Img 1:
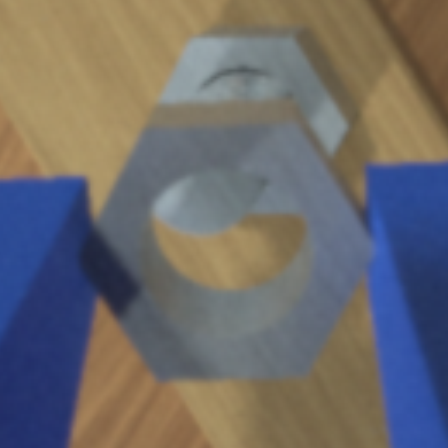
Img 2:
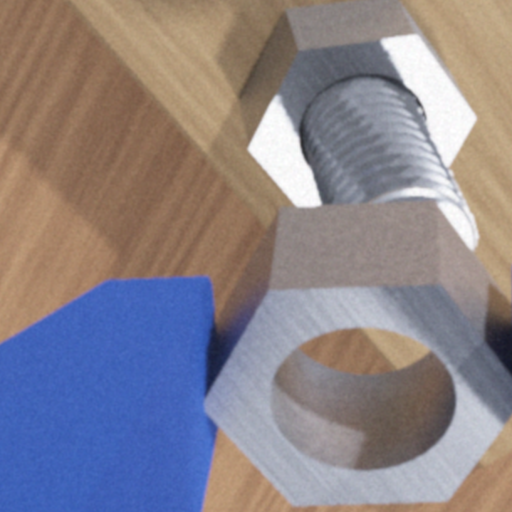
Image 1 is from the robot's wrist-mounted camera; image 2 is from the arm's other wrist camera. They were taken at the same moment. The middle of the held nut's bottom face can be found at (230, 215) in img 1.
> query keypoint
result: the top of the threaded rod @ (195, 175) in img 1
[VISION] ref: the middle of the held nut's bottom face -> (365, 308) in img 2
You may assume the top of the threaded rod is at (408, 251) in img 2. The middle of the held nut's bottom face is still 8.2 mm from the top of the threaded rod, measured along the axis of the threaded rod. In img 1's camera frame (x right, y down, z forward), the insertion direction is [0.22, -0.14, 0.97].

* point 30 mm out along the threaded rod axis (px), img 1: (76, 293)
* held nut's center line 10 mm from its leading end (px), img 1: (225, 253)
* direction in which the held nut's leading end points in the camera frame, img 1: [0.03, -0.12, 0.99]
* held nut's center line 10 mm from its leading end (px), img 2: (363, 399)
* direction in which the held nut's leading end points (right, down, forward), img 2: [0.01, -0.49, 0.87]
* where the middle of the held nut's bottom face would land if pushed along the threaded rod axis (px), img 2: (347, 248)
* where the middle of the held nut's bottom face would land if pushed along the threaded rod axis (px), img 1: (251, 188)
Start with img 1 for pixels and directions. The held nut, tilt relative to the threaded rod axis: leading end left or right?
left
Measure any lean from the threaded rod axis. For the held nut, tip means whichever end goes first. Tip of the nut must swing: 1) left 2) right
2
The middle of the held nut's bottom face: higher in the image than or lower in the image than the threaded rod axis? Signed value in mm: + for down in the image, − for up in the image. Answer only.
1
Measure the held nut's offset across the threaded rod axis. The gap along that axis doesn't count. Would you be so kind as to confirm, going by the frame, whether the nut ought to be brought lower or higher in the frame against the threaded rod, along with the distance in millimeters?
Higher, 1 mm
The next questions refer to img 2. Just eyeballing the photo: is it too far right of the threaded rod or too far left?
It's too far left.
